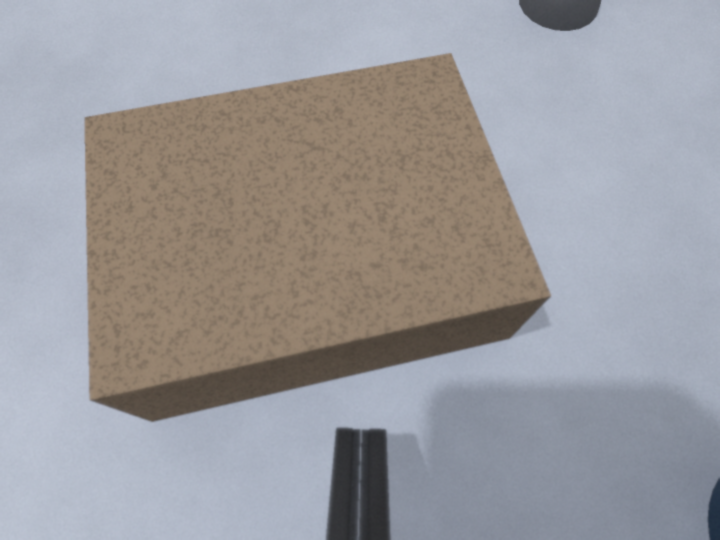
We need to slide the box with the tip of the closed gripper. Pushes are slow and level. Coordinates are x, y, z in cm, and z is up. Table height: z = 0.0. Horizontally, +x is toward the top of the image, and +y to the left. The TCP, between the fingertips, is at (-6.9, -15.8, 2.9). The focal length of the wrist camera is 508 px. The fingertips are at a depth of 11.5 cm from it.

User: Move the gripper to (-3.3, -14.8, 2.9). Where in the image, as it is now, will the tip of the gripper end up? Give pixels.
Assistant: (321, 295)

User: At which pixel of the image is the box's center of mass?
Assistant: (305, 232)

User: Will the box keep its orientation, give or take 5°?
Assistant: Yes.

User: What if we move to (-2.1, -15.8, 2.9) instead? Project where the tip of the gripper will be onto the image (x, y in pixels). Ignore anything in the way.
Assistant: (360, 253)

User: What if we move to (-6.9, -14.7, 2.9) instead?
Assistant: (313, 444)

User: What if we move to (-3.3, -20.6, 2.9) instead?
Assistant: (550, 296)

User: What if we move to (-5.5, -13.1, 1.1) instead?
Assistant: (260, 398)

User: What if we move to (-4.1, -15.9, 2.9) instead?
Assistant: (365, 328)
